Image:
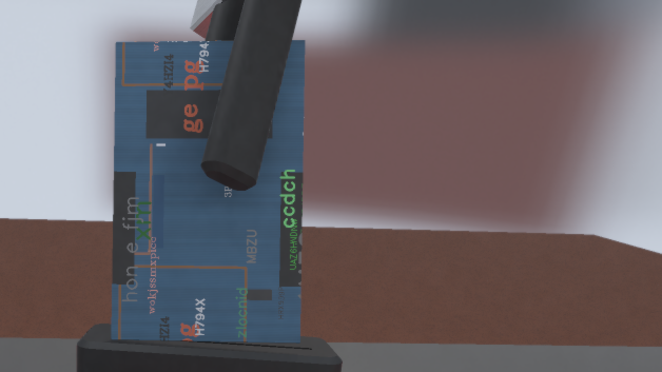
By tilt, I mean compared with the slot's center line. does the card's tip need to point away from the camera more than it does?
yes

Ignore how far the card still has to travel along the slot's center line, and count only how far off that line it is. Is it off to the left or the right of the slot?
left

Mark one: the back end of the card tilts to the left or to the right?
left

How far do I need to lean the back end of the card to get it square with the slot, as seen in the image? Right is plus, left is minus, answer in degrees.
3°

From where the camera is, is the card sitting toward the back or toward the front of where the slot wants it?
front

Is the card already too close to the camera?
Yes
